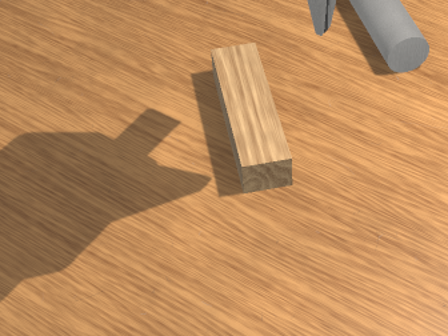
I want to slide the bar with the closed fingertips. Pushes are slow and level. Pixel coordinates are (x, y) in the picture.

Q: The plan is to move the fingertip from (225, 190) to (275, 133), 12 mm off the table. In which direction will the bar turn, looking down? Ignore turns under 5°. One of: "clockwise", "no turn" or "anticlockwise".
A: anticlockwise
